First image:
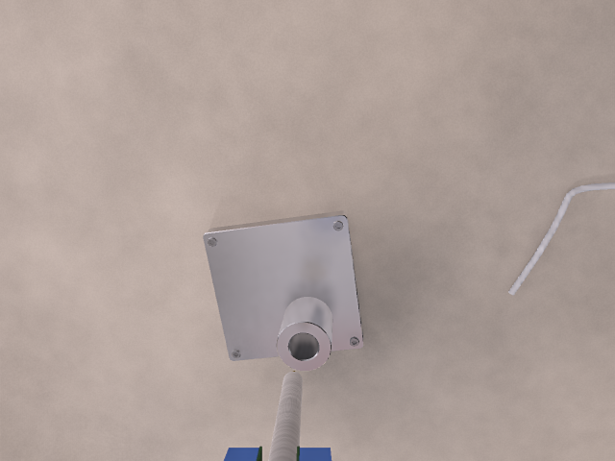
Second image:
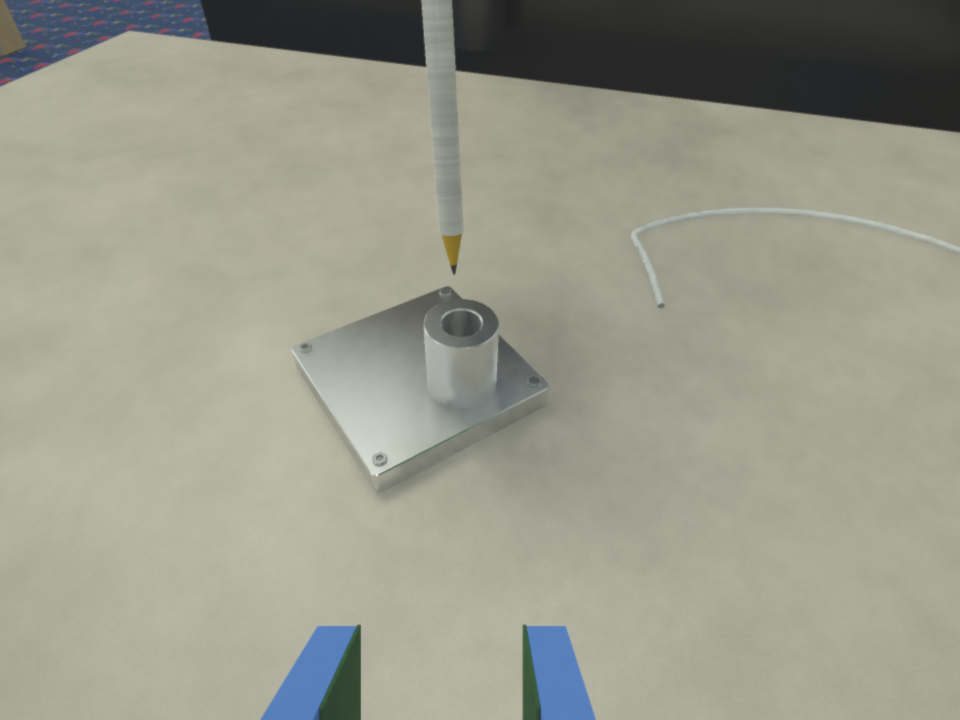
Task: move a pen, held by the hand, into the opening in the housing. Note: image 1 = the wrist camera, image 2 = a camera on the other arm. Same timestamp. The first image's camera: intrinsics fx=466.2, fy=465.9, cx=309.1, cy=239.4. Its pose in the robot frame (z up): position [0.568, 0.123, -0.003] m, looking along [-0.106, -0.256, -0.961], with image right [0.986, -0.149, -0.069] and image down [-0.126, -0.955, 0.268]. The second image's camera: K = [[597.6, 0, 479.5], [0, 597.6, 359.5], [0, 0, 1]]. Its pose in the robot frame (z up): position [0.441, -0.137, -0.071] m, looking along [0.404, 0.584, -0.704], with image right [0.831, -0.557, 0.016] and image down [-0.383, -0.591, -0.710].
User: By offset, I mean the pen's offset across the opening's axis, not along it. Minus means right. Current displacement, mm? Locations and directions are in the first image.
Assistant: 2.6 mm

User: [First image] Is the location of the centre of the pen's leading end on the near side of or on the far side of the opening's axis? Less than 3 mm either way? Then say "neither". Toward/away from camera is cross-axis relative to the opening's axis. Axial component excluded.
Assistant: neither

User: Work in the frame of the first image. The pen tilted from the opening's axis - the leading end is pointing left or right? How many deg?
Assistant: left, 1°

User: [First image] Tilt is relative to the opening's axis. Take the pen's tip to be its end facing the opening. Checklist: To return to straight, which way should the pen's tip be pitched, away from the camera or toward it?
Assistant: The tip should be pitched 16° toward the camera.
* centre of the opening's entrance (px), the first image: (303,347)
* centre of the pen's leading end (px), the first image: (294,371)
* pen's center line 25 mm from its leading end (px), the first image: (292,388)
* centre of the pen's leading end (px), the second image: (454,274)
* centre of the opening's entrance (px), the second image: (461,322)
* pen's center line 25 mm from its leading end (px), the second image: (449,202)
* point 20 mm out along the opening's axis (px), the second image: (461,279)
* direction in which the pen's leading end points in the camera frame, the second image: [0.04, 0.87, 0.48]
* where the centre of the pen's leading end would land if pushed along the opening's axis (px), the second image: (455,324)
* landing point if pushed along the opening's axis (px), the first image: (298,347)

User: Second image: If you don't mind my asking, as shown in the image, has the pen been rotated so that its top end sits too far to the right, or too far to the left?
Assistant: Its top end sits 3° too far to the left.

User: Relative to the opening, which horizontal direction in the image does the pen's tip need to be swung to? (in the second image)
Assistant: Left

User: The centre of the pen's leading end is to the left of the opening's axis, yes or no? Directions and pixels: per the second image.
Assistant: yes

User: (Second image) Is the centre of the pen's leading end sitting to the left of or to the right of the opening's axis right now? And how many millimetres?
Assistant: left, 2.4 mm
